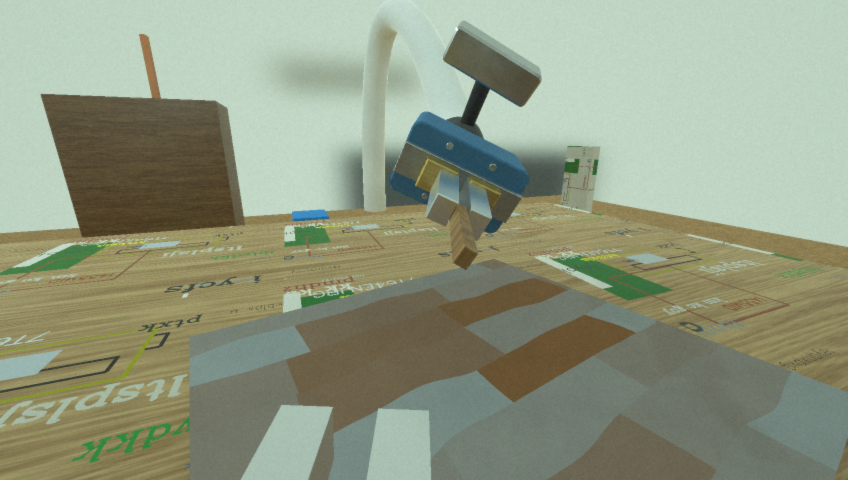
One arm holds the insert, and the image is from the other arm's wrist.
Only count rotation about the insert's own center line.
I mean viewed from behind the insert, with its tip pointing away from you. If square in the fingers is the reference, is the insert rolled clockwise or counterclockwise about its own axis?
counterclockwise
